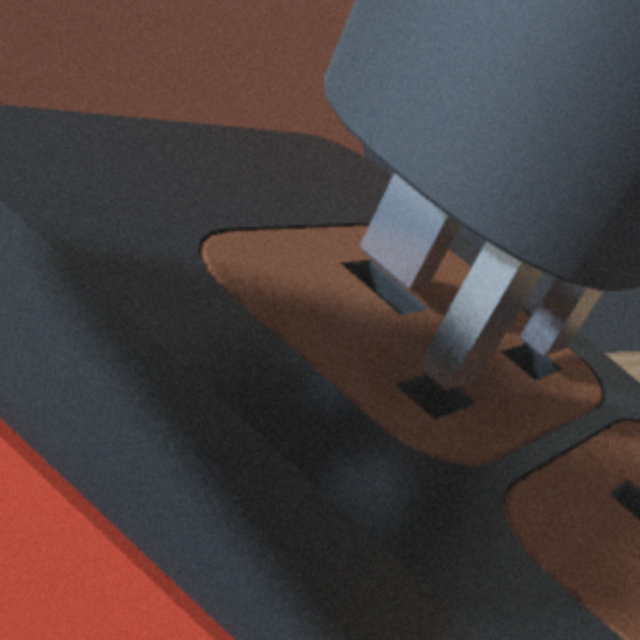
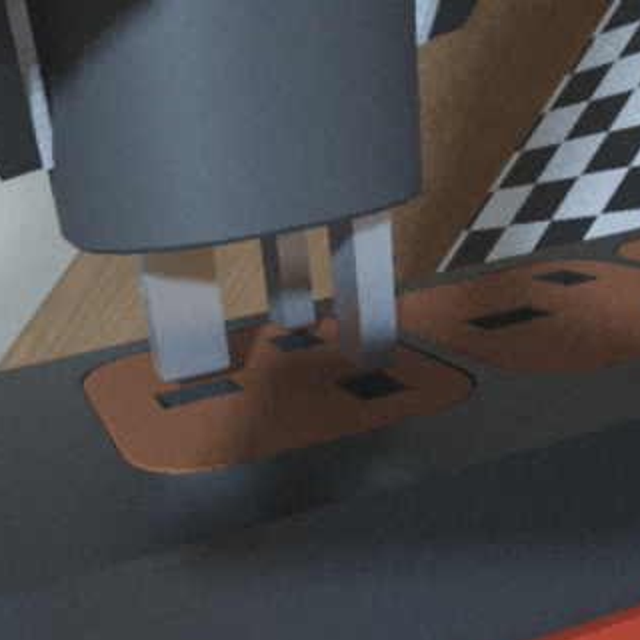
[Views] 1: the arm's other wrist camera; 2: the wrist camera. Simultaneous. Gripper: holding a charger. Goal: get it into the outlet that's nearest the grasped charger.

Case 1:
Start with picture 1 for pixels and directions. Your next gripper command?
It's lined up and straight, so guide it straight in.
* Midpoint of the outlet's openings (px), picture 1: (430, 325)
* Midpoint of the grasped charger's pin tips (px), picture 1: (439, 308)
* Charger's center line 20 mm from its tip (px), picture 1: (521, 158)
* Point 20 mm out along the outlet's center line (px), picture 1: (510, 178)
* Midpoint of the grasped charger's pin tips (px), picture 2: (253, 359)
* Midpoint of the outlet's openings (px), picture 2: (257, 378)
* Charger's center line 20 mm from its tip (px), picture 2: (230, 183)
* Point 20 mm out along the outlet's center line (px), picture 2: (235, 206)
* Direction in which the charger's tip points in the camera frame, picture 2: [0.15, 0.90, 0.41]
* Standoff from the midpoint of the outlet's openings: 2.3 mm
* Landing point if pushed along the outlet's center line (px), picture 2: (255, 378)
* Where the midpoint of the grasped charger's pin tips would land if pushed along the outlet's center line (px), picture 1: (430, 324)
